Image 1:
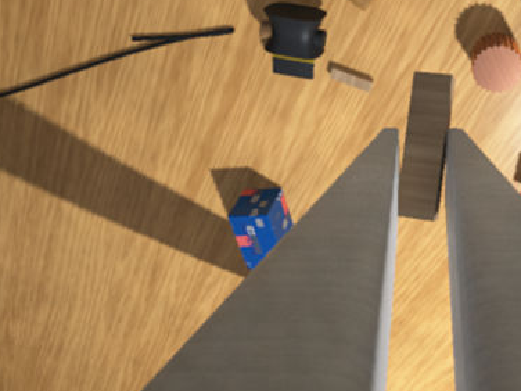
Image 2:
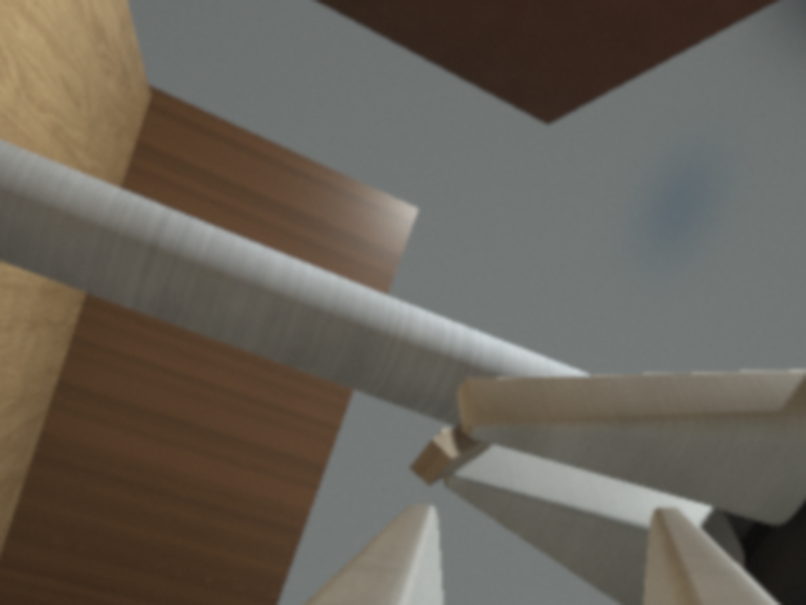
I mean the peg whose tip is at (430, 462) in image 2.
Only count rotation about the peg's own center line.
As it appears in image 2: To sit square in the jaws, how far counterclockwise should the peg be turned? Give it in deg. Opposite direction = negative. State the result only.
11
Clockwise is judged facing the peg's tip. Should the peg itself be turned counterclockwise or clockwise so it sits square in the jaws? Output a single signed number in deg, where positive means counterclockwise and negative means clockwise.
11
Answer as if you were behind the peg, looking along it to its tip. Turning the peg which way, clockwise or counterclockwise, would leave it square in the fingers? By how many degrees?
Clockwise, 11°
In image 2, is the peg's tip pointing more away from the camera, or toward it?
Toward
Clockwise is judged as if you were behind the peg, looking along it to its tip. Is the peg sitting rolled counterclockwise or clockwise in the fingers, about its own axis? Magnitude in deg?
Counterclockwise, 11°
